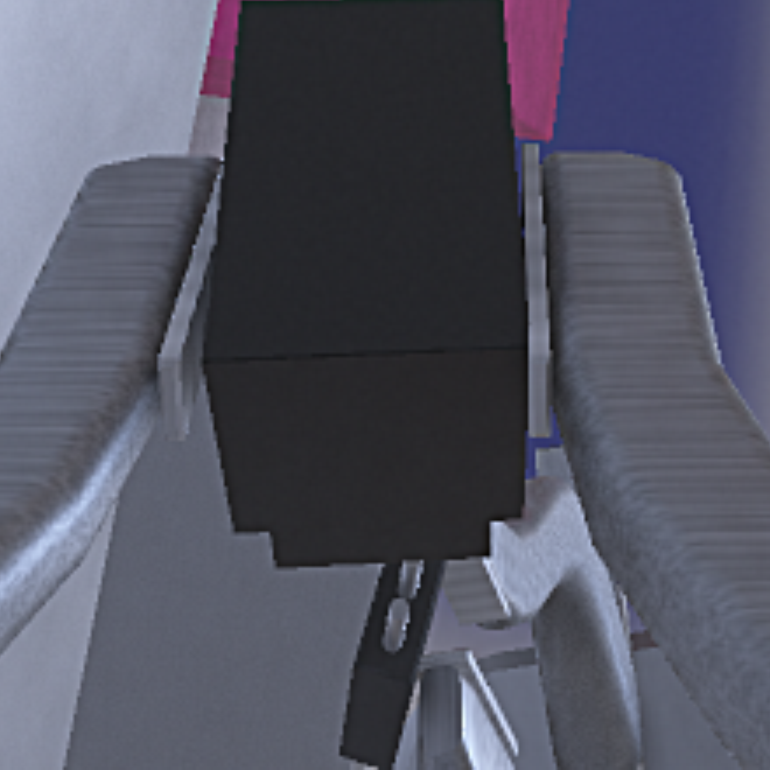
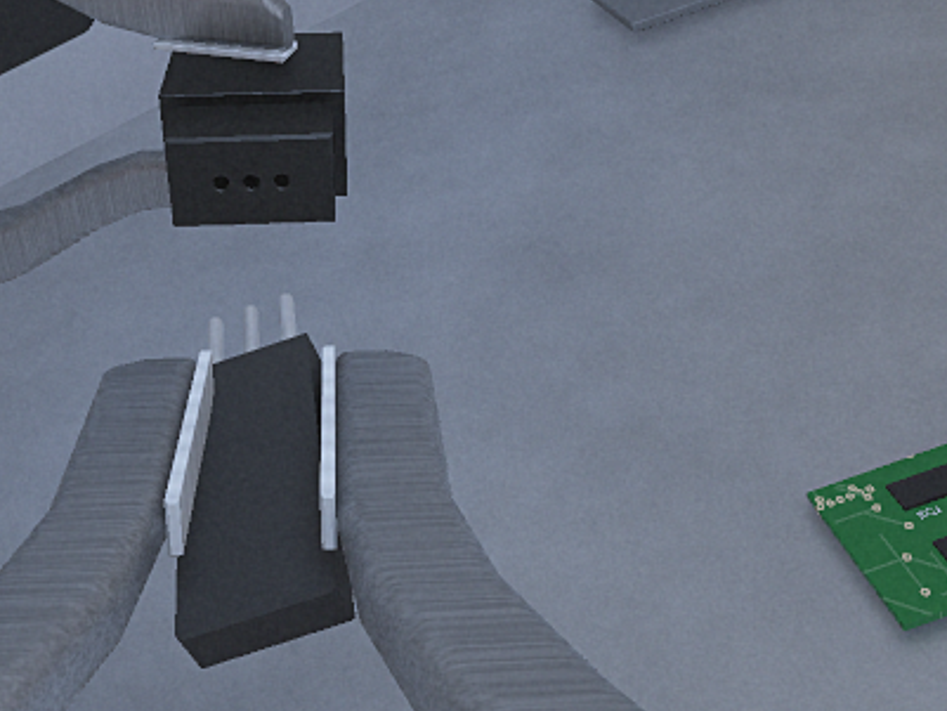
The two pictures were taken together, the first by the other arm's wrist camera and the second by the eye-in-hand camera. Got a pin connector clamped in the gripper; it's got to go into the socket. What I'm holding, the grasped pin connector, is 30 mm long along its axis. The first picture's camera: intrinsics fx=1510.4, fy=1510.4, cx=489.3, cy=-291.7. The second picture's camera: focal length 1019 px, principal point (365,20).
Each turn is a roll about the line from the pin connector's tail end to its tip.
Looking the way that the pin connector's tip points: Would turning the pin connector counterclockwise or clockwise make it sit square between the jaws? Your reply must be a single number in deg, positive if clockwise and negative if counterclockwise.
17
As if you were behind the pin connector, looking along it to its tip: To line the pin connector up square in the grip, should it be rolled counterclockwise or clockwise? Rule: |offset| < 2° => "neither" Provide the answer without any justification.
Clockwise
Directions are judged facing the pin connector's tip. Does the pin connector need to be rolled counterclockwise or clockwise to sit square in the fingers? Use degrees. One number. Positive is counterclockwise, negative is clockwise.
17
